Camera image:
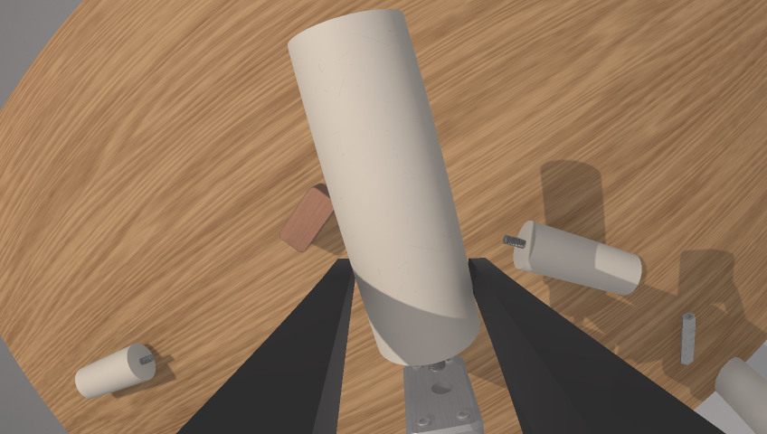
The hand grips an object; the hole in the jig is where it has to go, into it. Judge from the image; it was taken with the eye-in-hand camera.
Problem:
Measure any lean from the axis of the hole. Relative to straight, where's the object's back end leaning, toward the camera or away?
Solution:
It's leaning toward the camera.
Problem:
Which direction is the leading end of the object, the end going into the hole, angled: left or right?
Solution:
right
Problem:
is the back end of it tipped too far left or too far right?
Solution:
left
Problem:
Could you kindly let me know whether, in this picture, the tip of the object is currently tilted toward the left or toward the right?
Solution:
The tip is tilted toward the right.
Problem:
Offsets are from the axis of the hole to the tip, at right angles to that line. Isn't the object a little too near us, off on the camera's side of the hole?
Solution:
No
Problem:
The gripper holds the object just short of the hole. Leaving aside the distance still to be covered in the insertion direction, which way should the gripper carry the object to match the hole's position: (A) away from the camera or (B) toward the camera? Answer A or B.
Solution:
B
